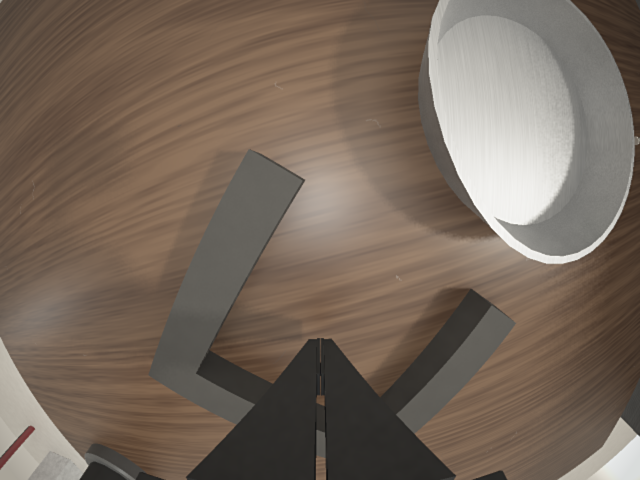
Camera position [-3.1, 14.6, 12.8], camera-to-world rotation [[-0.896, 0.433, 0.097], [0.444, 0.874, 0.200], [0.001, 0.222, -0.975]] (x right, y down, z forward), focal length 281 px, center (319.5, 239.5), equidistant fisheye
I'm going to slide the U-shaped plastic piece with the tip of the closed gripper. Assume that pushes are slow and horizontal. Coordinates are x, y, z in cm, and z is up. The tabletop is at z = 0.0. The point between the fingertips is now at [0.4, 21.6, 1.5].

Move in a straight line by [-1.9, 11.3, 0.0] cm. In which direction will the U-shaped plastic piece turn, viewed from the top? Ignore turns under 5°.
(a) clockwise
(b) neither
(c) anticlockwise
a

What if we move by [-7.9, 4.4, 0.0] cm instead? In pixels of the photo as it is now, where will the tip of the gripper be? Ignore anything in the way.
[486, 340]

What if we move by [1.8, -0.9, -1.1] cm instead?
[281, 336]
